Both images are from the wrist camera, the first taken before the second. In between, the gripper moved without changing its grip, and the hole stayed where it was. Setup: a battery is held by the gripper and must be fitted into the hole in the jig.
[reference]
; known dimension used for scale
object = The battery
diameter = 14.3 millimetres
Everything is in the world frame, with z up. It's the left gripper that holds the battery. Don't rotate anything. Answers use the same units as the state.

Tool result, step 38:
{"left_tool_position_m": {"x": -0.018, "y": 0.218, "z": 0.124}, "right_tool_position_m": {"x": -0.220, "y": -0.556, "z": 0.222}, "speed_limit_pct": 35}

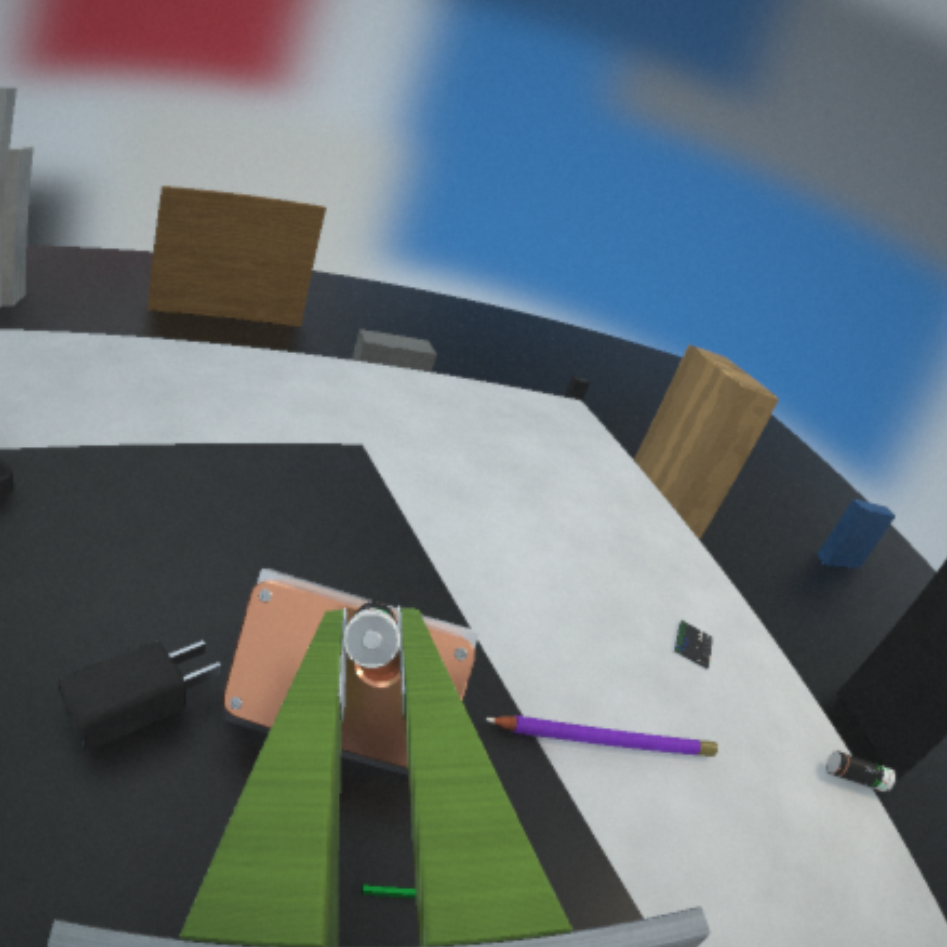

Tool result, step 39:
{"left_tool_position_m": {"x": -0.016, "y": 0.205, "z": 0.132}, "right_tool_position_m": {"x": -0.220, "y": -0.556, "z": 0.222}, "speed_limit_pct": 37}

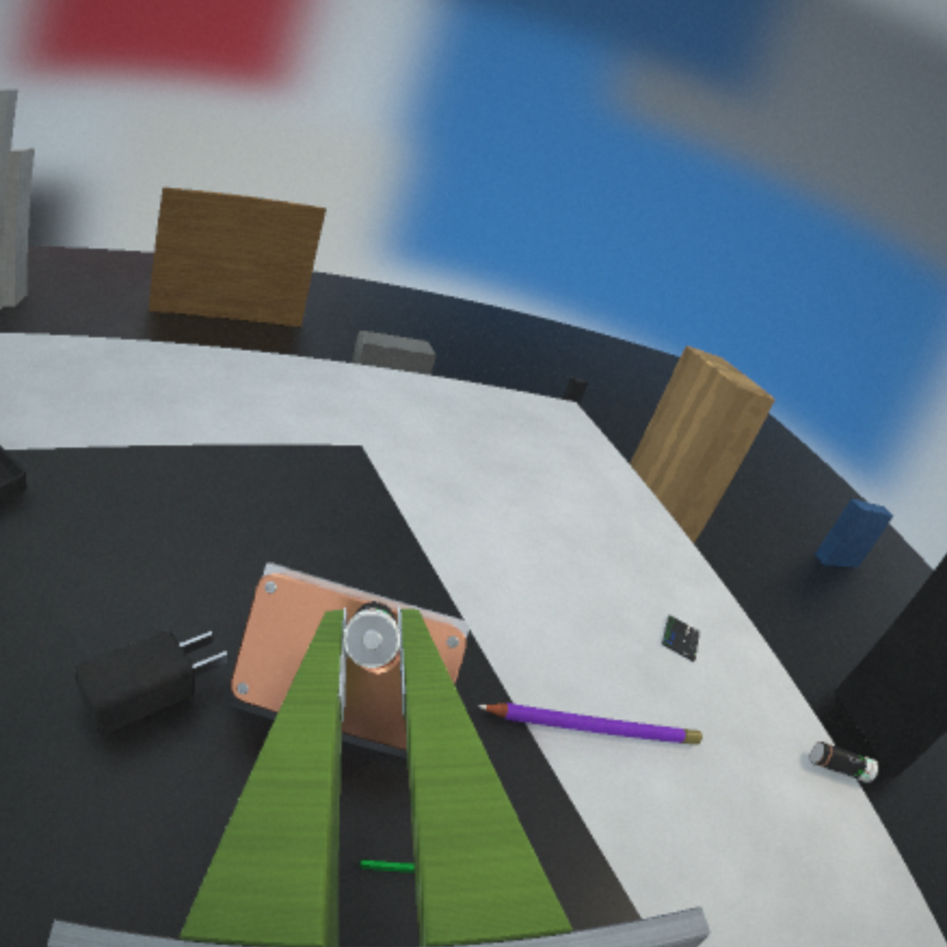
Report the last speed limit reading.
37%
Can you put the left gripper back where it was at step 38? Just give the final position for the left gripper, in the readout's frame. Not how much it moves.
{"x": -0.018, "y": 0.218, "z": 0.124}
